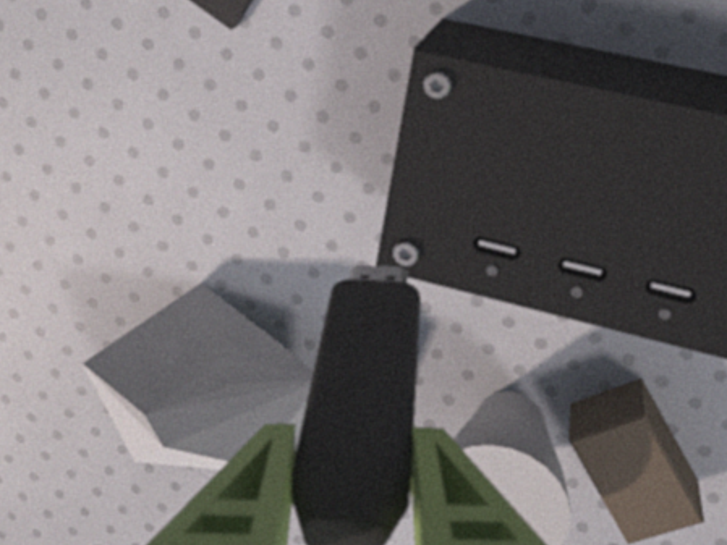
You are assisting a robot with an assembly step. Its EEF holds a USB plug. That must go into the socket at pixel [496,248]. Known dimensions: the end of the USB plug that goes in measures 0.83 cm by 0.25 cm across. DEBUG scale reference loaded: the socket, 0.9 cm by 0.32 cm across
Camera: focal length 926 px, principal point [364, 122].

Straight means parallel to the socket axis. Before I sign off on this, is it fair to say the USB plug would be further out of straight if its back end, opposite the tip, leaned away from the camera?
Yes

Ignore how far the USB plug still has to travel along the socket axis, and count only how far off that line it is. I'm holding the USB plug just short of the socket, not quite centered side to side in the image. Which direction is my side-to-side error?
Leftward.

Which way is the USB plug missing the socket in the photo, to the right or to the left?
It's missing it to the left.

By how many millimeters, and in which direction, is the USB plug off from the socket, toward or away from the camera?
7 mm toward the camera

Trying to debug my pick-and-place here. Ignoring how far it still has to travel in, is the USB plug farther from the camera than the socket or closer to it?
Closer

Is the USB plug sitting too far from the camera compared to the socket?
No

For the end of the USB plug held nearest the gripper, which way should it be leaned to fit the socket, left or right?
left

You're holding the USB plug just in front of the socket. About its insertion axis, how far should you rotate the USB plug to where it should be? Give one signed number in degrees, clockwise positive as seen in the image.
+8.0°

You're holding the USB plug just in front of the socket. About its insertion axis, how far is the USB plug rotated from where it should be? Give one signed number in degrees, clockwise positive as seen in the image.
-8.0°

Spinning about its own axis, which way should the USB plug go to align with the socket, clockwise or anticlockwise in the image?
It should go clockwise.
